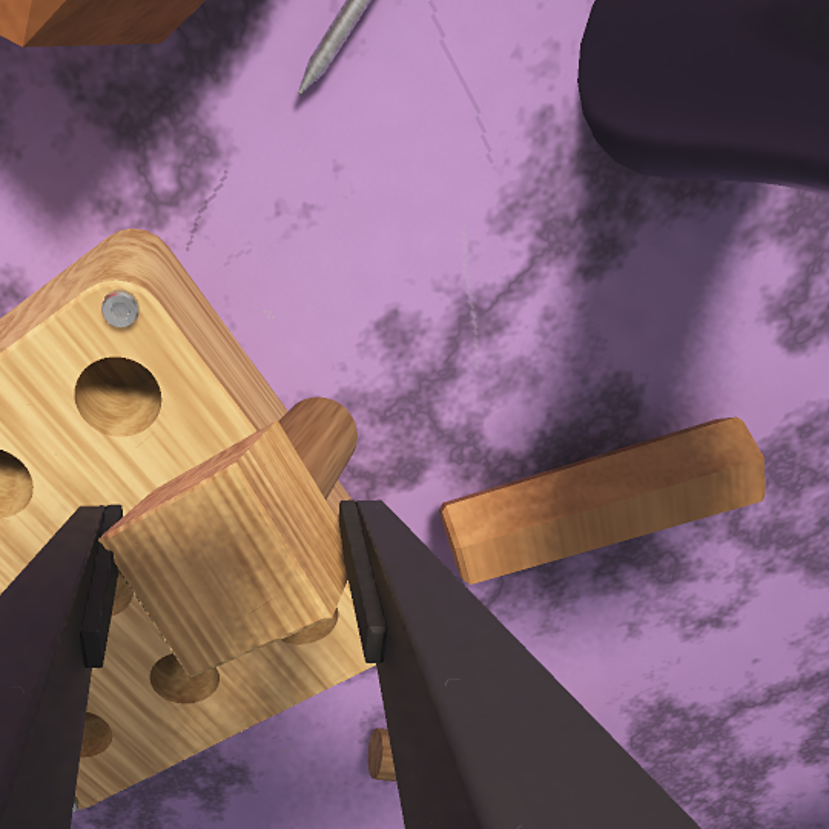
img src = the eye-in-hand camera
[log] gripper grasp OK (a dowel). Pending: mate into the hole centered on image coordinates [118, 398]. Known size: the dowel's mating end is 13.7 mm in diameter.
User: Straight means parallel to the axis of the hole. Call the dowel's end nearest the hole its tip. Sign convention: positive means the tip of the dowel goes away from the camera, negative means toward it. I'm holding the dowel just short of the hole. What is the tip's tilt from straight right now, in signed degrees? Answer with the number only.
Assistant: 10.4

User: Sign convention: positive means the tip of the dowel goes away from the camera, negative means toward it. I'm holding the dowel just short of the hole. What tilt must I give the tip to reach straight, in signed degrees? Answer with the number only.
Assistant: -10.4

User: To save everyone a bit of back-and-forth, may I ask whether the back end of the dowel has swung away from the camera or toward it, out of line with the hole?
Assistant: Toward

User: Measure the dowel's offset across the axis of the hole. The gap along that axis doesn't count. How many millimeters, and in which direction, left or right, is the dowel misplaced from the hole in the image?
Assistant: 36 mm, right

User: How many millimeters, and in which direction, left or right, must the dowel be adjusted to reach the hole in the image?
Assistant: 36 mm, left

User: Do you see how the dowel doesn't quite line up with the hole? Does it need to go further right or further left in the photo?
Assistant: It needs to go further left.

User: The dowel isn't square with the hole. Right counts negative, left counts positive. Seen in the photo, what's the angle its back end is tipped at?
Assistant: 18.0°

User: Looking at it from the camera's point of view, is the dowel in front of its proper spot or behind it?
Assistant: behind

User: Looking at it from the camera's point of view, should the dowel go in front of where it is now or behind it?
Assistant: front

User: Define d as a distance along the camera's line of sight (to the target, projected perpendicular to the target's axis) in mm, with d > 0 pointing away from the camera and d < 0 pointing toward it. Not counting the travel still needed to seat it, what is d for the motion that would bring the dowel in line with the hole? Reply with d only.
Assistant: -6
